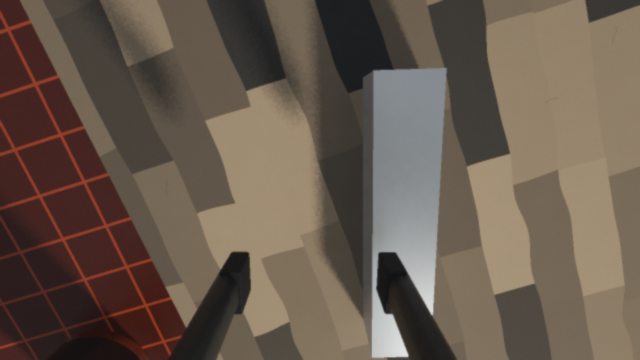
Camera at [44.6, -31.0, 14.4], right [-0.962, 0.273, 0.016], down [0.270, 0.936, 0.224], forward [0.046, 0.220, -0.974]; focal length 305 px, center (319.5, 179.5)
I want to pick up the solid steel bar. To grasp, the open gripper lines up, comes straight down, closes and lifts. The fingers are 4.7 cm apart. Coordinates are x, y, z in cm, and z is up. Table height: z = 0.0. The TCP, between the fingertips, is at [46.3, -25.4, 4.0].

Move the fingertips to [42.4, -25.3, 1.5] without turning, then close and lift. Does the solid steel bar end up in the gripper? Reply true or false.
true

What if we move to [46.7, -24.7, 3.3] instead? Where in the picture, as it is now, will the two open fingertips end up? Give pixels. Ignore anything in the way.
[250, 279] and [367, 279]

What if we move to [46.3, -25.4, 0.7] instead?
[264, 235] and [363, 235]

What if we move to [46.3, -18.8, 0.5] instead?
[304, 345] and [392, 345]

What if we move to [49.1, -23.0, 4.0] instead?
[202, 342] and [321, 342]
